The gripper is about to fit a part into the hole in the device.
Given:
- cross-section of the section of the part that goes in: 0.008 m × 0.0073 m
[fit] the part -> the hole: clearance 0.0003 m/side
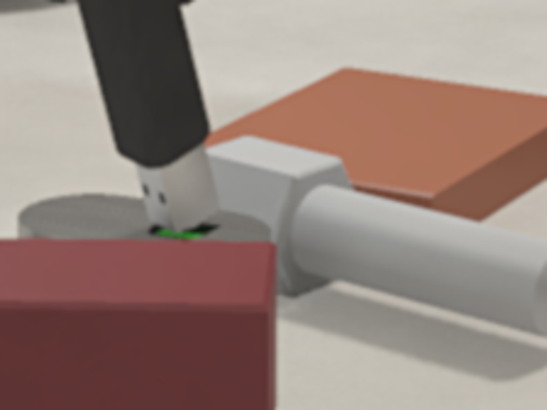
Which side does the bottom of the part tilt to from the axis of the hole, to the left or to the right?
Right
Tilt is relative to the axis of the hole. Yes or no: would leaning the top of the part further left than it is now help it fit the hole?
no
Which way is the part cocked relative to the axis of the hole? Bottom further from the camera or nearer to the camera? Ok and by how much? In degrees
Further, 17.1 degrees
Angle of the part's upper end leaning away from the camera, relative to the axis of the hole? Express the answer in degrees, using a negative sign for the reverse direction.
-17.1
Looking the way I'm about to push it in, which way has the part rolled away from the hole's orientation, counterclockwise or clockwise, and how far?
Clockwise, 22.9°.
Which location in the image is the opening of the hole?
[180, 229]
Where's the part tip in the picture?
[182, 214]
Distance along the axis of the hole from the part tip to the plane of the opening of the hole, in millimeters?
2.2 mm
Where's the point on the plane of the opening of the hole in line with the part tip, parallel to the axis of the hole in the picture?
[182, 229]
